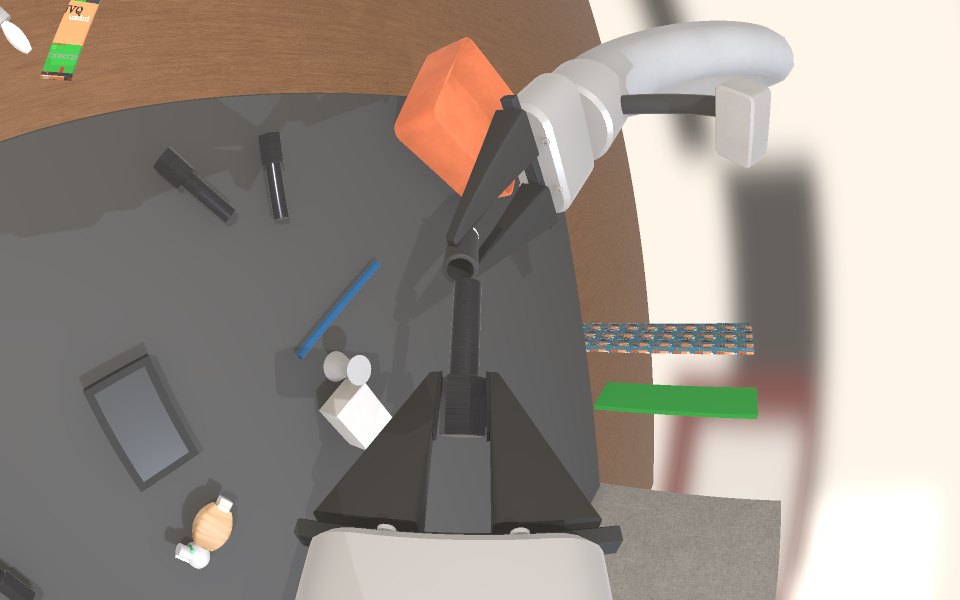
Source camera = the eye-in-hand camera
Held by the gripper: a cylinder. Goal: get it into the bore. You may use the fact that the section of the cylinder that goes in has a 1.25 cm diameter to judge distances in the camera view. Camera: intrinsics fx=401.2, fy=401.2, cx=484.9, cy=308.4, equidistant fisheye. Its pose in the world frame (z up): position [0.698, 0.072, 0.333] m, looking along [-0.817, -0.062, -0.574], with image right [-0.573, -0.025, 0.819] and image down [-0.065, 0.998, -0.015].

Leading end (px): (467, 284)
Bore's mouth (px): (460, 270)
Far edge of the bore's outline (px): (459, 281)
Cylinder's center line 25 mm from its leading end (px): (465, 336)
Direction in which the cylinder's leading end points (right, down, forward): [0.02, -0.92, 0.38]
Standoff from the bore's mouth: 7 mm
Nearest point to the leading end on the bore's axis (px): (459, 278)
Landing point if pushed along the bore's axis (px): (468, 275)
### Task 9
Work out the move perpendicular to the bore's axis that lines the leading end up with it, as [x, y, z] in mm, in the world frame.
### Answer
[3.8, -2.2, -1.8]
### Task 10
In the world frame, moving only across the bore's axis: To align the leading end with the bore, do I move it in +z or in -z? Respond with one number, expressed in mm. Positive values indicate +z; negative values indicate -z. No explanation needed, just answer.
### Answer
-2
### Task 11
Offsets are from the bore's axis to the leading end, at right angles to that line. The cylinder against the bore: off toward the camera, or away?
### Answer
away
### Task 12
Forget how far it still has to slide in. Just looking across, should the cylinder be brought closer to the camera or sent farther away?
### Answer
closer
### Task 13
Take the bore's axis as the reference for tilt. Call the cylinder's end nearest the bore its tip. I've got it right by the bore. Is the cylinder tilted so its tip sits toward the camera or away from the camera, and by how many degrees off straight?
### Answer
Tip toward the camera, 30°
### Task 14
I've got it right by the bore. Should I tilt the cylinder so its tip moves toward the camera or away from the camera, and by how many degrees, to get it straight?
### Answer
Tip away from the camera, 30°
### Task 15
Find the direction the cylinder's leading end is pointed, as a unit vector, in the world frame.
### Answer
[-0.26, -0.95, -0.19]
